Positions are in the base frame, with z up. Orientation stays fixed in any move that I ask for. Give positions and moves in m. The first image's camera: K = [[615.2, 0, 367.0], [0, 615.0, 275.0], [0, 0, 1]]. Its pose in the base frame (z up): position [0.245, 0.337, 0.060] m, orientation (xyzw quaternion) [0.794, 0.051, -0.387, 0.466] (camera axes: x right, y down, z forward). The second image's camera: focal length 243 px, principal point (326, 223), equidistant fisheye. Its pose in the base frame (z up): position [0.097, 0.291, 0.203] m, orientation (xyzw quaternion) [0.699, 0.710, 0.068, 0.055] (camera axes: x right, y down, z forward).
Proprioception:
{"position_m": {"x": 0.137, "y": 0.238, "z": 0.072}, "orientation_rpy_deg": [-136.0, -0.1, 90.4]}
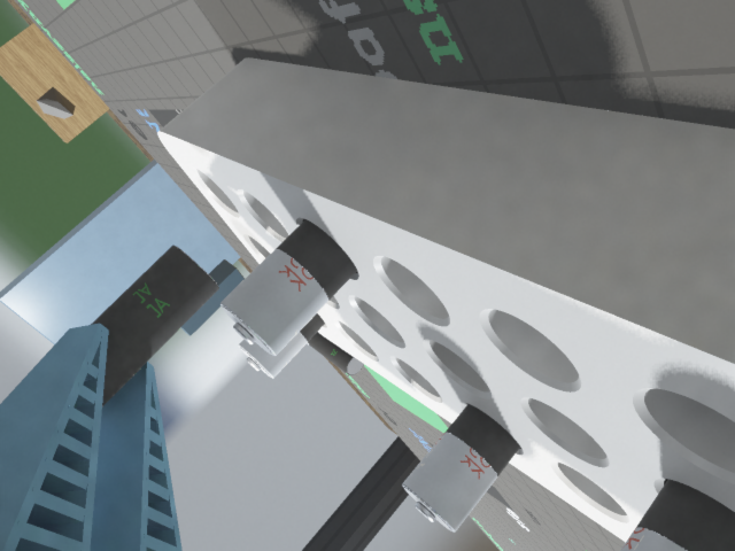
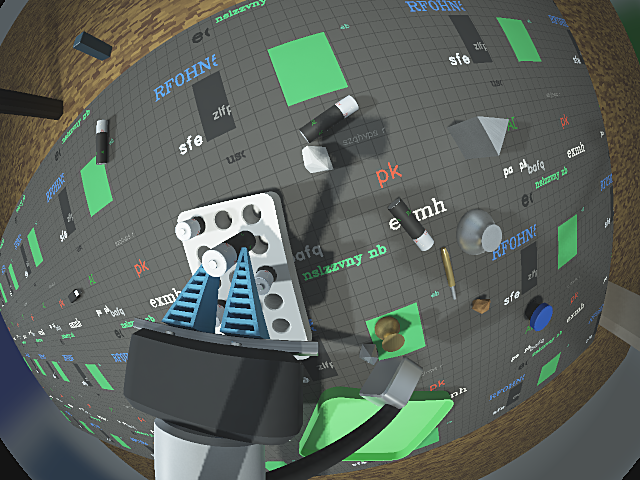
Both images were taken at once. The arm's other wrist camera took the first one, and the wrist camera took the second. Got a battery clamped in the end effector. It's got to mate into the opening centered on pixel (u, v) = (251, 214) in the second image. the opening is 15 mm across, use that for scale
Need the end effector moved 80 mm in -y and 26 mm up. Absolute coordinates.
{"x": 0.137, "y": 0.158, "z": 0.098}
